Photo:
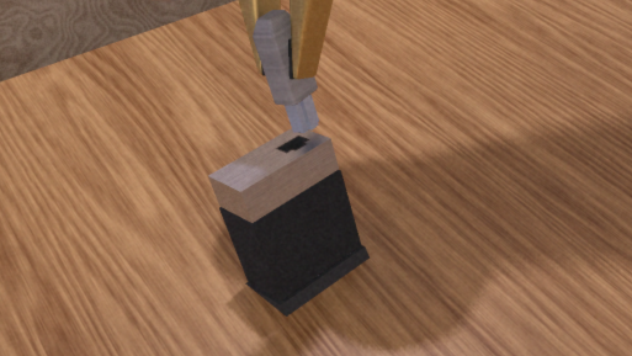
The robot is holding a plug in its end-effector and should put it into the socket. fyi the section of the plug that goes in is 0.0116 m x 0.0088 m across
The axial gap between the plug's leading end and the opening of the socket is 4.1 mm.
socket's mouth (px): [292, 144]
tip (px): [306, 126]
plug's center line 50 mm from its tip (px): [272, 19]
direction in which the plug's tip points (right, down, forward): [0.21, 0.78, 0.59]
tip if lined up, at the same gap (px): [290, 136]

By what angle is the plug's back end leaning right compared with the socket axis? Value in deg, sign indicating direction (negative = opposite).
-1.2

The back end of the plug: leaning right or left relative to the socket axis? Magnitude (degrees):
left, 1.2 deg

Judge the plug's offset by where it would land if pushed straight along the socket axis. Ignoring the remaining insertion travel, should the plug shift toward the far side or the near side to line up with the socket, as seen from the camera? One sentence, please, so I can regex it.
It should shift toward the near side.

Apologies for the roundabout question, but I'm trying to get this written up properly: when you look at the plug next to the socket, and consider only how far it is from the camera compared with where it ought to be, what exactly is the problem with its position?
It's too far from the camera
